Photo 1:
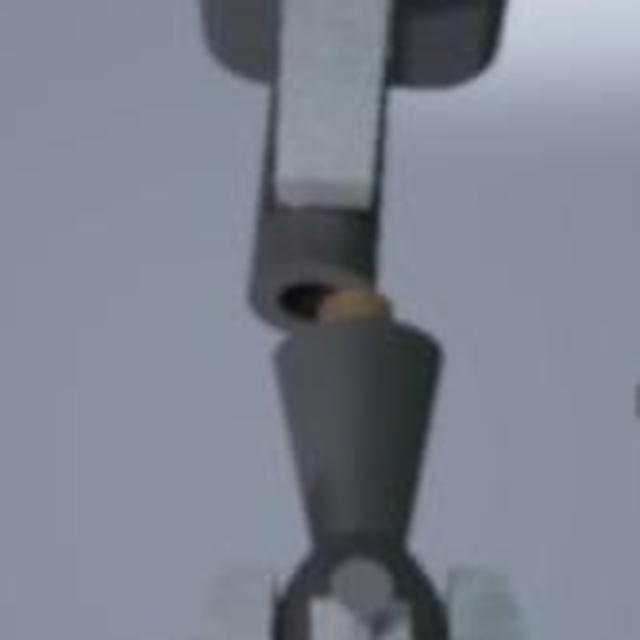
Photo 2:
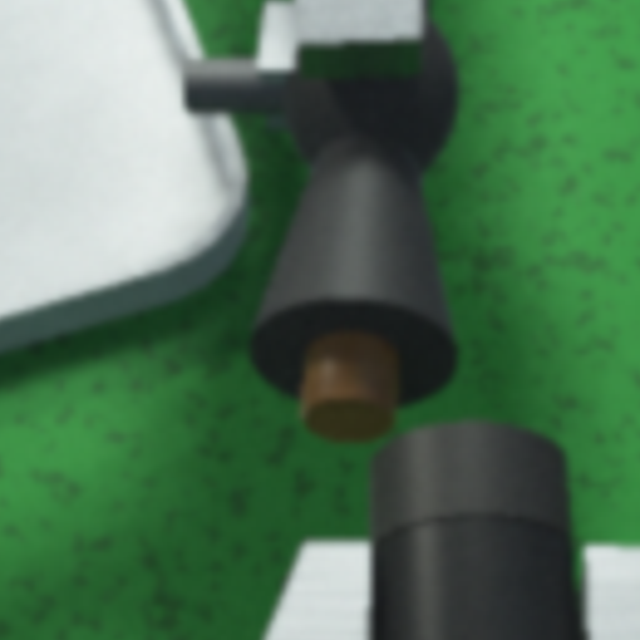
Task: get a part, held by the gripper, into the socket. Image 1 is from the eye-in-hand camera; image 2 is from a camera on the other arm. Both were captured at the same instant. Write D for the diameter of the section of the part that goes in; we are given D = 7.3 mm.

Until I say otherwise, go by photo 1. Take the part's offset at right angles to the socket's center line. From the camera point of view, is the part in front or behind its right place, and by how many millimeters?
In front, 9 mm
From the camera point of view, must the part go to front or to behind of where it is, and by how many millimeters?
To behind, 9 mm
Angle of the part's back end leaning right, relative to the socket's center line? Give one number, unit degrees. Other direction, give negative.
4
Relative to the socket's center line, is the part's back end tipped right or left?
Right
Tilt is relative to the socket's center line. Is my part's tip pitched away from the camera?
No.
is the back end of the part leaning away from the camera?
yes
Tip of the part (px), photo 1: (357, 308)
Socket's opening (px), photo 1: (311, 301)
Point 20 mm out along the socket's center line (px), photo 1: (297, 469)
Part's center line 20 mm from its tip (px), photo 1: (359, 498)
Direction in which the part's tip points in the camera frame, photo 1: [0.02, -0.92, 0.40]
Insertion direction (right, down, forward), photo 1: [0.09, -0.89, 0.45]
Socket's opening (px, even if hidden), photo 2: (467, 466)
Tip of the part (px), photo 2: (348, 421)
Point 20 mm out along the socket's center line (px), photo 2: (456, 231)
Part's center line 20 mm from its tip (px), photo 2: (363, 214)
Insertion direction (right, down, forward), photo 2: [-0.01, 0.88, -0.47]
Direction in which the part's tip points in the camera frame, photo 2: [-0.08, 0.85, -0.51]
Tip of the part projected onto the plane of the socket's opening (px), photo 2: (349, 499)
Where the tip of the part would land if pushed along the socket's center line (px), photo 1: (360, 253)
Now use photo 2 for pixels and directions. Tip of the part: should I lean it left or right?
Right.
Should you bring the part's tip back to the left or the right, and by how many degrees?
The right, 4°
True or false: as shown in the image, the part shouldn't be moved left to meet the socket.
True
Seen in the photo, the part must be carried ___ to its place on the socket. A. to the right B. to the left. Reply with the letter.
A
